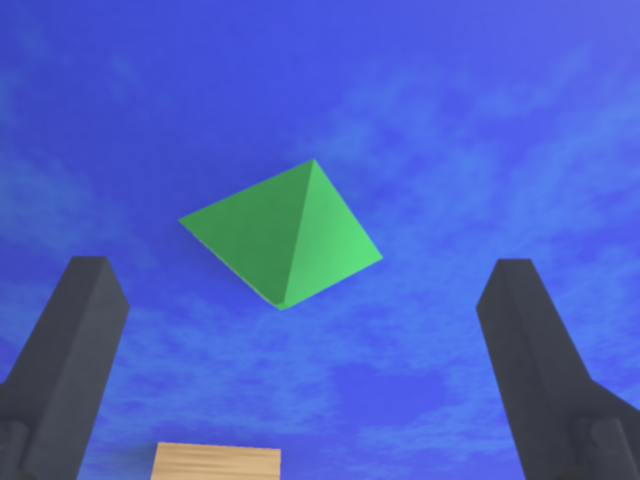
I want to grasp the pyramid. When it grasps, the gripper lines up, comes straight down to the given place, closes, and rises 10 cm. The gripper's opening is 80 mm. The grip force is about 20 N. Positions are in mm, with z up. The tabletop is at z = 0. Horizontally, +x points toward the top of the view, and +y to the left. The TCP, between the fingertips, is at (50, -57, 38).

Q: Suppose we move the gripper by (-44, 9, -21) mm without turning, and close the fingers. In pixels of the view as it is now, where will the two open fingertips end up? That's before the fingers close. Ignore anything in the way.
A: (150, 316) and (404, 317)

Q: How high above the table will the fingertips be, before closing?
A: 17 mm

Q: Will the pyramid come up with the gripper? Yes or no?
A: No

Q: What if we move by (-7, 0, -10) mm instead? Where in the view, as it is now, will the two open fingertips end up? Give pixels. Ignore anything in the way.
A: (137, 269) and (467, 270)

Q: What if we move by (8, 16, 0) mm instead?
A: (30, 261) and (420, 263)
